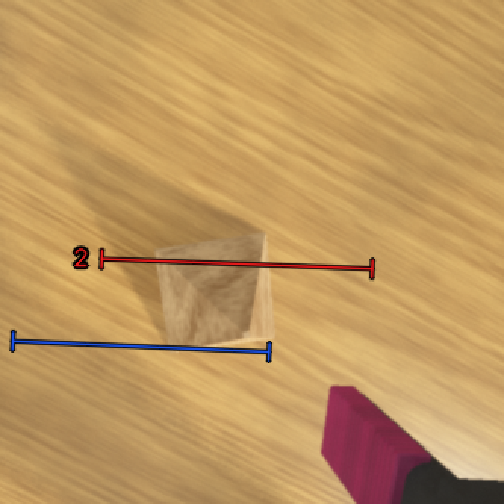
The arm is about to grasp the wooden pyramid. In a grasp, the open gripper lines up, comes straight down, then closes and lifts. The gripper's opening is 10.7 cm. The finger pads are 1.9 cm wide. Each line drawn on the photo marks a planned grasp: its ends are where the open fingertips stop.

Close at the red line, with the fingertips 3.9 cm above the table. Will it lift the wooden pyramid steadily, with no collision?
No
